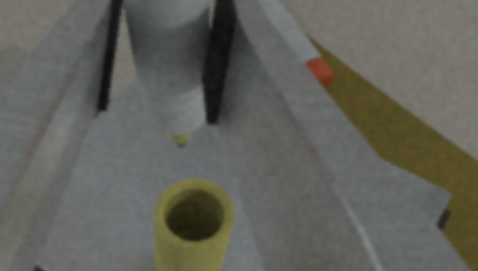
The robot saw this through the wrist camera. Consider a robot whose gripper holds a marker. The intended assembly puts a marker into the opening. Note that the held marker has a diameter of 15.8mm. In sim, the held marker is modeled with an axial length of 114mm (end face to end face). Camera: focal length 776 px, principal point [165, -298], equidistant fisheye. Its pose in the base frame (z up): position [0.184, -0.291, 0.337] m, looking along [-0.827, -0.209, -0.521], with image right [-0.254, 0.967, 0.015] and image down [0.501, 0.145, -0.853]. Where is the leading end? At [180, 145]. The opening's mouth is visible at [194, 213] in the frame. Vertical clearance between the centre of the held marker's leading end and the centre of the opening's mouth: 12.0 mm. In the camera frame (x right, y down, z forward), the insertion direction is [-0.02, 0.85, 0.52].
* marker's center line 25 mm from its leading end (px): [177, 110]
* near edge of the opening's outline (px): [191, 240]
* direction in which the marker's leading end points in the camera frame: [0.05, 0.79, 0.60]
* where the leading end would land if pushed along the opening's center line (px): [179, 163]
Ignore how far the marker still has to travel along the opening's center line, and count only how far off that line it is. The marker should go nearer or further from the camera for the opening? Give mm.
Nearer, 15.2 mm.
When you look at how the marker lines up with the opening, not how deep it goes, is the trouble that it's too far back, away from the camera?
Yes
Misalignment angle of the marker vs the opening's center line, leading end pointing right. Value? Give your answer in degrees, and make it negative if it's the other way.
3
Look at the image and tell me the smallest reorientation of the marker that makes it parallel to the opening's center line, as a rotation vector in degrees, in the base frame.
[-2, -7, 0]
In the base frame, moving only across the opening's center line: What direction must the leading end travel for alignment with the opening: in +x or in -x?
+x
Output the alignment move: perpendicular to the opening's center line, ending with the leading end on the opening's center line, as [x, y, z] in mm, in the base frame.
[14.2, 7.6, 0.0]
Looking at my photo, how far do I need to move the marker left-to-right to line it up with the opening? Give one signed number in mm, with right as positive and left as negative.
+5.3 mm
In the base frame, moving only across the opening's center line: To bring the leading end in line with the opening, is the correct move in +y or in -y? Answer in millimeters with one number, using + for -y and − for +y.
-7.6
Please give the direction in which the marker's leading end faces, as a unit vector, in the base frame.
[-0.11, 0.04, -0.99]
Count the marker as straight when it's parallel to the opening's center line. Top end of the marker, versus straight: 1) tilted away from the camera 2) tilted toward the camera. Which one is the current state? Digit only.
2
